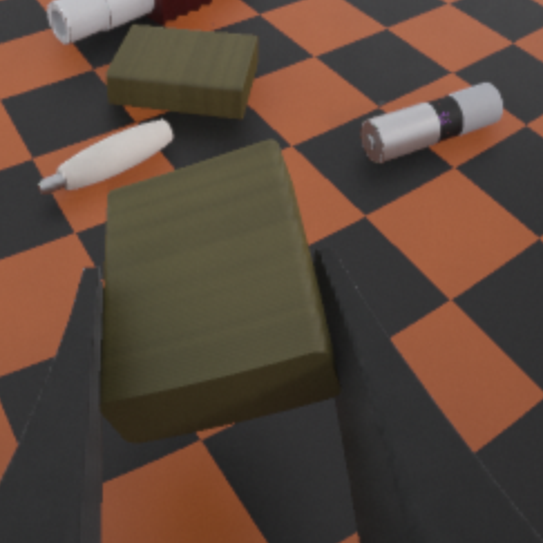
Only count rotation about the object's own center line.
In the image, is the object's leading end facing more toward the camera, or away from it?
Away
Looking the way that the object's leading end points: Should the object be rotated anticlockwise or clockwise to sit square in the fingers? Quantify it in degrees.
Clockwise, 18°
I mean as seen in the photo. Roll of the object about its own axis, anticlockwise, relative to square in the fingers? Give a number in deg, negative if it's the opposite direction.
18
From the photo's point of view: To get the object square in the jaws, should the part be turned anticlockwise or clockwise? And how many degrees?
Clockwise, 18°
